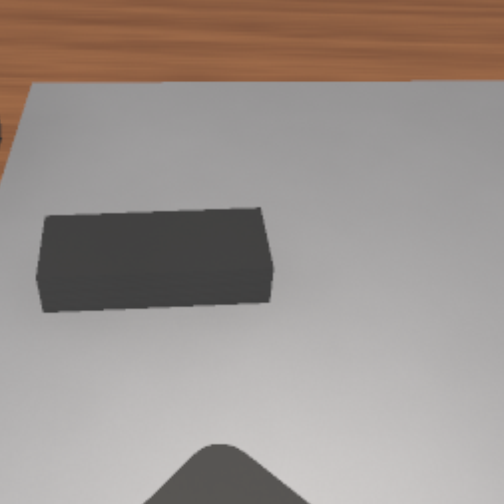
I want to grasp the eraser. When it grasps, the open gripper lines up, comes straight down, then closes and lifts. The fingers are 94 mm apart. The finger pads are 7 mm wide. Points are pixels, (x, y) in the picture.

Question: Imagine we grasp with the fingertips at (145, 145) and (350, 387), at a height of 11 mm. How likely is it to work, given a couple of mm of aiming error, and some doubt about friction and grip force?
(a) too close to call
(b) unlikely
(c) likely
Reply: a
